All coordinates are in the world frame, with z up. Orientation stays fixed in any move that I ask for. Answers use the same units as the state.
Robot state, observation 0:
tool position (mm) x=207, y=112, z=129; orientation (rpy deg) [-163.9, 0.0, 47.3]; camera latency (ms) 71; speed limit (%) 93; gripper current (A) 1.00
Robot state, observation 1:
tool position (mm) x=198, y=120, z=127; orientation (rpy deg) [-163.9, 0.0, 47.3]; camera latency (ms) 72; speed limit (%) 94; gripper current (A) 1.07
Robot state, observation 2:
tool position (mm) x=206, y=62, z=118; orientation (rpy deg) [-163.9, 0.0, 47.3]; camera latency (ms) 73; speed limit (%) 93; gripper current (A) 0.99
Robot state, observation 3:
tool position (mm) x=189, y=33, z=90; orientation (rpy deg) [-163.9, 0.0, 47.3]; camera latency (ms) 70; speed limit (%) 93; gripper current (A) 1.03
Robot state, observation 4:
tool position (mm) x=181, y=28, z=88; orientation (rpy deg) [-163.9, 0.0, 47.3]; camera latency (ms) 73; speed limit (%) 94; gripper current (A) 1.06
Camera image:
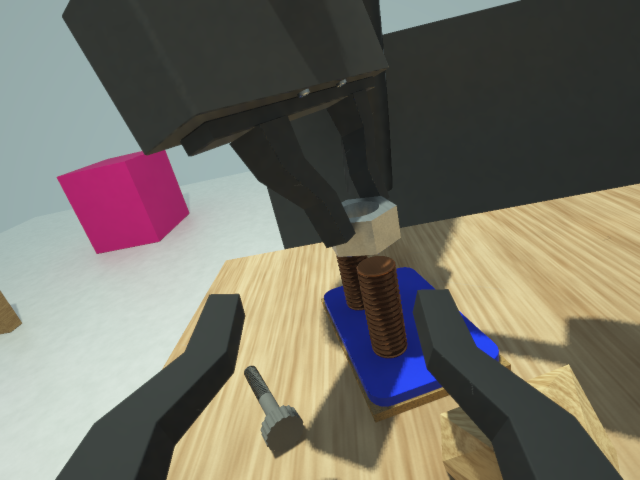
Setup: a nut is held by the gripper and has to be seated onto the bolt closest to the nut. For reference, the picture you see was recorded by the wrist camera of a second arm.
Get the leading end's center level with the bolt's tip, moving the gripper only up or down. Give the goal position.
x=181, y=28, z=76

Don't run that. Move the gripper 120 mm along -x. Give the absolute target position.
x=61, y=28, z=88

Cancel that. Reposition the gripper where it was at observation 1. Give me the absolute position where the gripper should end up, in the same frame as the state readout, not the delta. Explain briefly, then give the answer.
Now at x=181, y=28, z=88
Move by x=17, y=92, z=39
x: 181 + 17 = 198
y: 28 + 92 = 120
z: 88 + 39 = 127
So: x=198, y=120, z=127
